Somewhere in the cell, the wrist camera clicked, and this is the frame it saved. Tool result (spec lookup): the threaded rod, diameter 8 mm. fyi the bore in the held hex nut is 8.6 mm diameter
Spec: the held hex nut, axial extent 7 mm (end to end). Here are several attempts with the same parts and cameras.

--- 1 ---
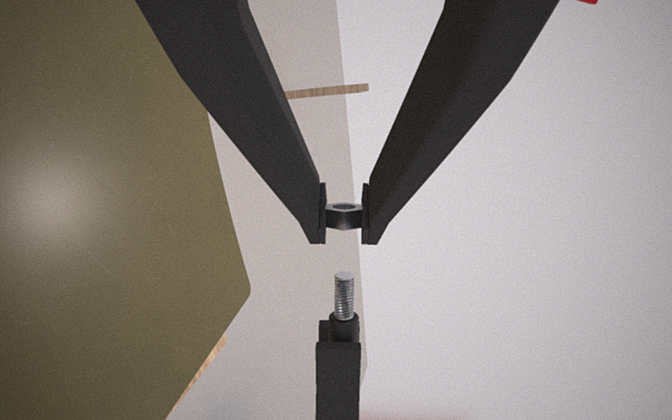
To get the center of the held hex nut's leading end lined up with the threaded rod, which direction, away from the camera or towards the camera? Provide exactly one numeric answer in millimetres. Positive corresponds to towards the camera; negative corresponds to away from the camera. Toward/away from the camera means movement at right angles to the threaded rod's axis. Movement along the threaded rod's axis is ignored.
-3

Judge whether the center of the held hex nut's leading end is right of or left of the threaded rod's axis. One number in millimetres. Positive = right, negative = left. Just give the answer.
-1

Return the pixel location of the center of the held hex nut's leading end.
x=343, y=225

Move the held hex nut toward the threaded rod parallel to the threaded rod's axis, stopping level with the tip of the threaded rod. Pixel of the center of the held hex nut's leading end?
x=343, y=278

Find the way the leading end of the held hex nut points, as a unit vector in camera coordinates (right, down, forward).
[-0.01, 0.97, 0.24]

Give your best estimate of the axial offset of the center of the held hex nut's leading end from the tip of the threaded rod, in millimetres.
21 mm

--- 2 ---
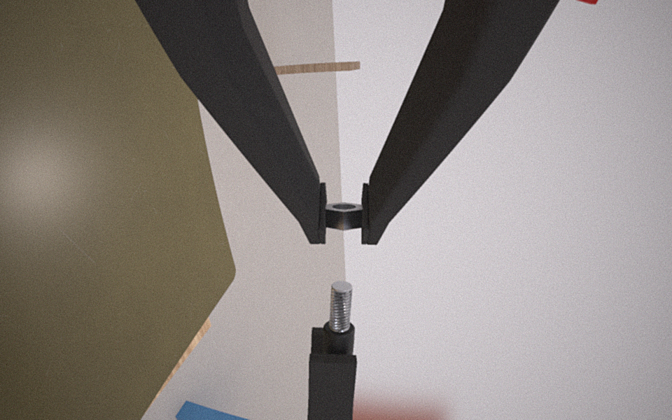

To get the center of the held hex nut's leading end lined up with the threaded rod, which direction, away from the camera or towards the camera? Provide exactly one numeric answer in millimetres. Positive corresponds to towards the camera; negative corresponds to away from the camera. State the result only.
8

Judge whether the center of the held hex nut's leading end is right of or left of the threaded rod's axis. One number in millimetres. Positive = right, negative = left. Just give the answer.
-1

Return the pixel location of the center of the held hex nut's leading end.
x=343, y=225

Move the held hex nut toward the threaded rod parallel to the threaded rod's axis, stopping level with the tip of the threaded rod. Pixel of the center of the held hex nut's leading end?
x=340, y=275

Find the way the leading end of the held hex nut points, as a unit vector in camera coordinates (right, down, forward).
[-0.01, 0.97, 0.24]

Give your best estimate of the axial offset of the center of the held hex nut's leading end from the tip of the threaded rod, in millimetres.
20 mm

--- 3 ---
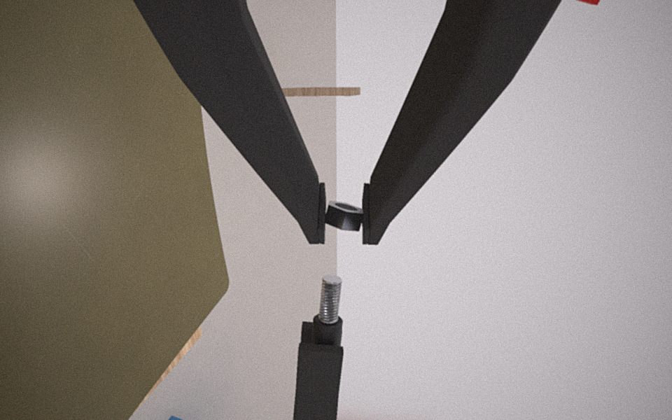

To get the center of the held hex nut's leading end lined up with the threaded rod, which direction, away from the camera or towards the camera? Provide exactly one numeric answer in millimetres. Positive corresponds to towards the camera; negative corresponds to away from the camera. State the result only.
-3

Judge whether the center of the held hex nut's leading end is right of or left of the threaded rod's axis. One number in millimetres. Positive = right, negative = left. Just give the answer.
1

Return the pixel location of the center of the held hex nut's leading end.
x=341, y=224

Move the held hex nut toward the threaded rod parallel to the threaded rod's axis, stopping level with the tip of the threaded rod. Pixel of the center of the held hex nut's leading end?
x=335, y=282

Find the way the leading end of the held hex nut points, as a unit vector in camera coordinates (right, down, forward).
[-0.25, 0.94, 0.21]

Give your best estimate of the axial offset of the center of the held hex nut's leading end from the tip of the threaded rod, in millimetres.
23 mm

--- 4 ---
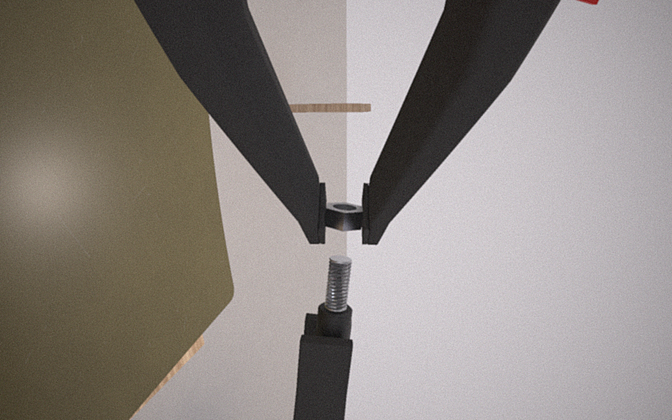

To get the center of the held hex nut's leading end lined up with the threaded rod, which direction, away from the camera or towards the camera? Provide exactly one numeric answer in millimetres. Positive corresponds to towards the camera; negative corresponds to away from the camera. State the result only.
11

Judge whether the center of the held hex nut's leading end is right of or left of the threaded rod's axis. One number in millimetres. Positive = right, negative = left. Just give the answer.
0

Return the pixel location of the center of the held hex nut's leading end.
x=342, y=225

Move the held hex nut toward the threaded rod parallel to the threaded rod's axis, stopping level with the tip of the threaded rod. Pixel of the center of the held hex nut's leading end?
x=340, y=248

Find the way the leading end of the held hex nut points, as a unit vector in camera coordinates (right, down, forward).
[-0.10, 0.96, 0.26]

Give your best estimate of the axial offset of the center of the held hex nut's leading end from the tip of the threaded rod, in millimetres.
9 mm

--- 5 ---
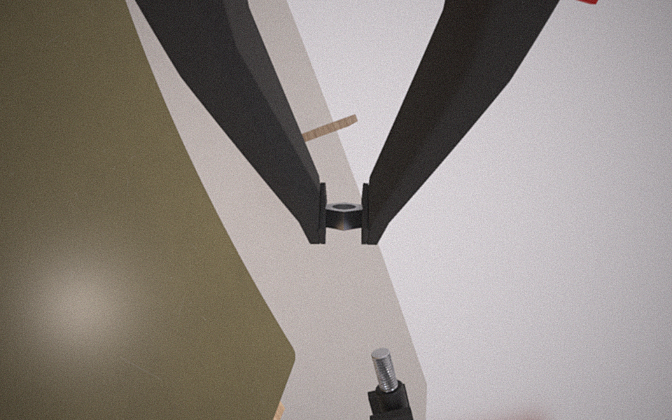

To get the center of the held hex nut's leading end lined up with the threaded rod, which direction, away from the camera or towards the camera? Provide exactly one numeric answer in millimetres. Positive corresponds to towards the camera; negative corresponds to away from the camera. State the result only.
-1

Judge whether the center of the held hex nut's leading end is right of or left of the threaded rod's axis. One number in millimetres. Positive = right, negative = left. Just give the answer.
-1

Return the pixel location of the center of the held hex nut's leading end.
x=343, y=225

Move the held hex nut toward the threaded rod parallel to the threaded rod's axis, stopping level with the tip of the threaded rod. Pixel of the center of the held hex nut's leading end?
x=377, y=354

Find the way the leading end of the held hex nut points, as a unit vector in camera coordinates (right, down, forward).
[-0.01, 0.97, 0.24]

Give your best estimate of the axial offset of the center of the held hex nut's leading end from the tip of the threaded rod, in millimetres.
55 mm
